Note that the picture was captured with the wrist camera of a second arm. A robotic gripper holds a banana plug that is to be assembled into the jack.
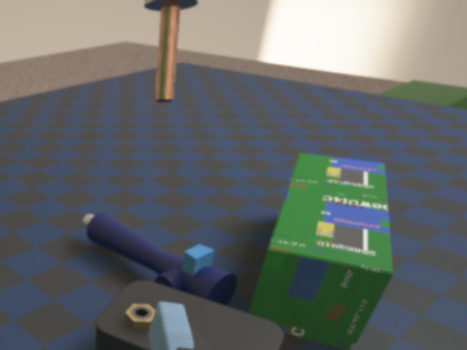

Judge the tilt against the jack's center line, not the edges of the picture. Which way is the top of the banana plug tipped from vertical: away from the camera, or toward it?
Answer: away
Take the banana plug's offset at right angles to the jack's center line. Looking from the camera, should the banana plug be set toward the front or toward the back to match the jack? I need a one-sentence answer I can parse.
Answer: It should be set toward the back.
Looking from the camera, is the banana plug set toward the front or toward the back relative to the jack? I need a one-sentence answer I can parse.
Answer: It is set toward the front.
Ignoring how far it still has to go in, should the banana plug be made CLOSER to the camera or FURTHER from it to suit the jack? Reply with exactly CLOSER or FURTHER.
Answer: FURTHER
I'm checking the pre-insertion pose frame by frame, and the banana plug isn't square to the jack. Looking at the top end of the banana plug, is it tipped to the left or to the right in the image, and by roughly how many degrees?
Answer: To the left, about 2.2°
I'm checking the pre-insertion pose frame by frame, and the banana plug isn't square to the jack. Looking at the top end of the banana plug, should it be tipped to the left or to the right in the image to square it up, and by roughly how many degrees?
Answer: To the right, about 2.2°
